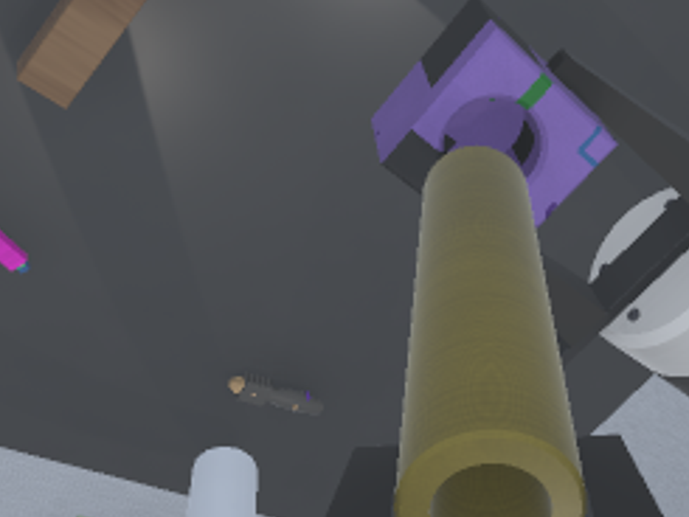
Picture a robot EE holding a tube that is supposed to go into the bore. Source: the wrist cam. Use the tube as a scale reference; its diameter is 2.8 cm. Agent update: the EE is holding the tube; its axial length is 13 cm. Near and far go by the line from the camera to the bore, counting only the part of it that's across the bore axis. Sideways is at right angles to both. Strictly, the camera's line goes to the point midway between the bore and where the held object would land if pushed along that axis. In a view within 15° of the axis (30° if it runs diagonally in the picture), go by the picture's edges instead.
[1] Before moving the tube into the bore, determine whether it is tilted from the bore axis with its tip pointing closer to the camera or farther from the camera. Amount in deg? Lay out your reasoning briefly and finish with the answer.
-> Tip at (476, 197)
50 mm back along its center line: (479, 277)
If it were straight, that would be at (513, 296)
The difference has a component of 28.8 px closer to the camera
At about 3.84 px/mm, that's 28.8 / 3.84 = 7.5 mm
Its back end leans asin(7.5 / 50) = 9° that way, so its tip points farther from the camera
So: Farther, 9 degrees

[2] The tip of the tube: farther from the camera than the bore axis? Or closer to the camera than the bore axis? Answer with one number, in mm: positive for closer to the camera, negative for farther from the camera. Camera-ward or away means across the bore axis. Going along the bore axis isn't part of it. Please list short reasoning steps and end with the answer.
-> Tip at (476, 197), bore at (493, 150)
Gap along the axis ≈ 19.8 mm
Pushed straight in, it lands at (464, 167)
Its miss has a component of 3.3 px farther from the camera
Scale that way ≈ 3.34 px/mm
Offset = 3.3 / 3.34 = 1.0 mm
So: -1.0

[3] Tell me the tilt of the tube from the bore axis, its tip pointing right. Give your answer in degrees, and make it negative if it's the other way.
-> 6
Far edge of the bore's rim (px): (510, 193)
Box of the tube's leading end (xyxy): [423, 145, 528, 247]
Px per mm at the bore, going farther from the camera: 3.4
